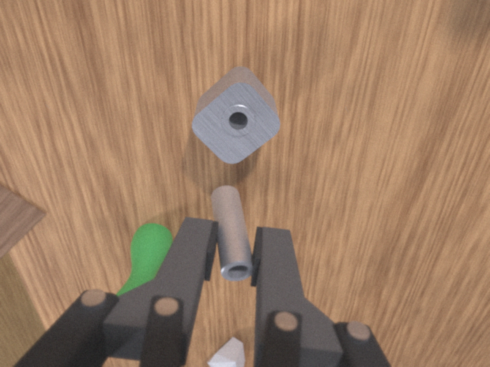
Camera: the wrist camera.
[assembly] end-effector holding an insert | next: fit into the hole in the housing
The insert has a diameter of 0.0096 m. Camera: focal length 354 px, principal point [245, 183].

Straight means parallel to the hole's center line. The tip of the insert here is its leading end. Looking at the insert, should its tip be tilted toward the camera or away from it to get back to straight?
away
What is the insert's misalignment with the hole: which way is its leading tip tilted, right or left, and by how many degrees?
Left, 9 degrees
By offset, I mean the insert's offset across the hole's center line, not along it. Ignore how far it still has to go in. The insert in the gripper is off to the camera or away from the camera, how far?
To the camera, 6 mm.
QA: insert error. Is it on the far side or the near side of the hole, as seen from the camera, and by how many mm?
Near side, 6 mm
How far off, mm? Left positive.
5 mm
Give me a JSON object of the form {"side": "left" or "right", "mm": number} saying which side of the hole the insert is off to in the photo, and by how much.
{"side": "left", "mm": 5}
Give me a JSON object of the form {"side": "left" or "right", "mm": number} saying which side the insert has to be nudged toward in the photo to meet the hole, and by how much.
{"side": "right", "mm": 5}
